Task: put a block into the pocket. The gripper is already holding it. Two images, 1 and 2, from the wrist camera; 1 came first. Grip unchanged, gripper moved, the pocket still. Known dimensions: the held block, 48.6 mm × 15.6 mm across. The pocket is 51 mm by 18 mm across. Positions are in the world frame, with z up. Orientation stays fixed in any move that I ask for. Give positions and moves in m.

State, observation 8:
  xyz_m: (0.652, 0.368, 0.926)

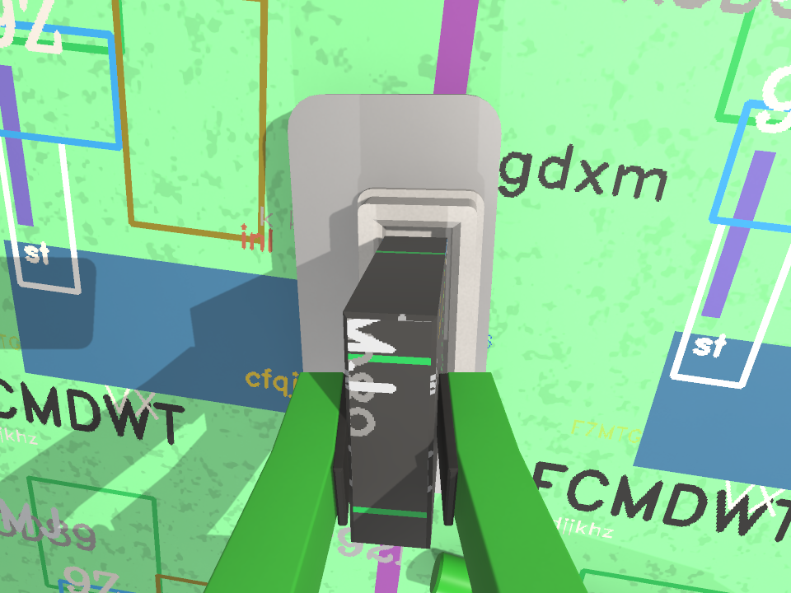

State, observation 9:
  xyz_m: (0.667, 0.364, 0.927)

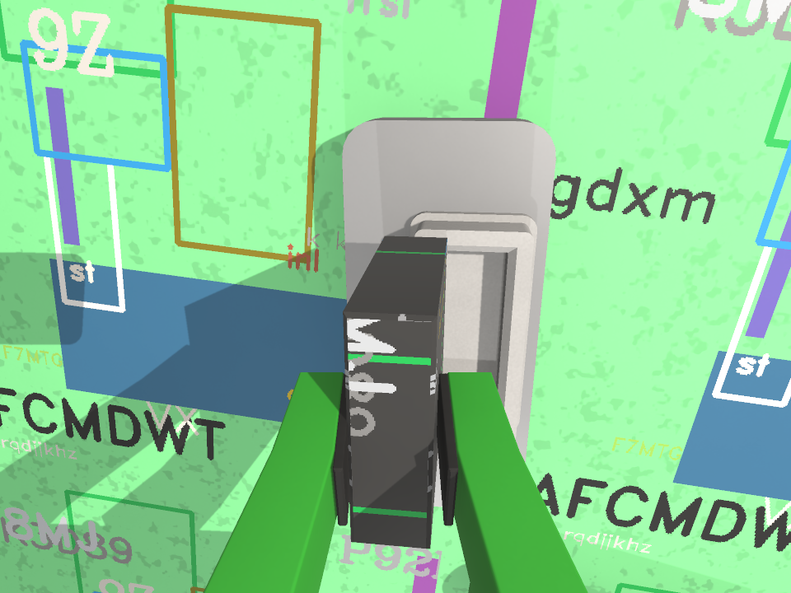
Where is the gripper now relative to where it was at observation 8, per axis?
(0.015, -0.004, 0.001)
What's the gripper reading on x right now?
0.667
